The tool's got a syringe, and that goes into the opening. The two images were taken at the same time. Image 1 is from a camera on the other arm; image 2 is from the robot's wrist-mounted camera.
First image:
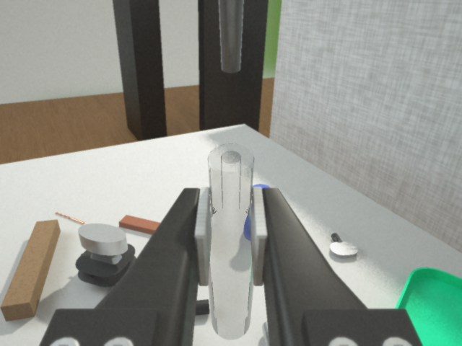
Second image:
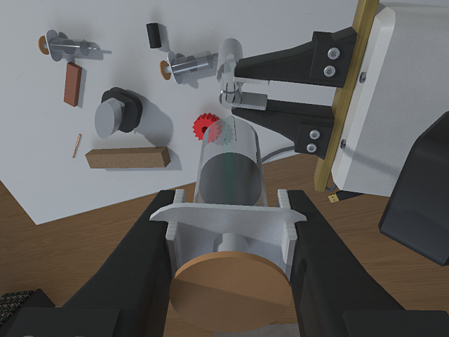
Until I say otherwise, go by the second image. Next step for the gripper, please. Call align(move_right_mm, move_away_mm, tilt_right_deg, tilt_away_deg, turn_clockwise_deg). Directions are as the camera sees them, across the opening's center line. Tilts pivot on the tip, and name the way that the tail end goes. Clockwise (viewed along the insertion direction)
align(0.0, 0.0, 0, 0, 0)
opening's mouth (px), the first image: (230, 157)
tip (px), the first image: (231, 68)
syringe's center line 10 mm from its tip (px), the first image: (231, 15)
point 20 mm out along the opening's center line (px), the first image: (230, 82)
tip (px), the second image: (230, 119)
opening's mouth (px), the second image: (230, 98)
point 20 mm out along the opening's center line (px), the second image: (230, 116)
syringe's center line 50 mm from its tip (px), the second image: (230, 188)
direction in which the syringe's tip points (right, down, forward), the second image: [0.02, -0.55, 0.83]
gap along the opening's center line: 23 mm
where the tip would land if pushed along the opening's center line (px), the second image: (230, 98)
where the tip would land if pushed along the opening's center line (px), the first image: (231, 157)
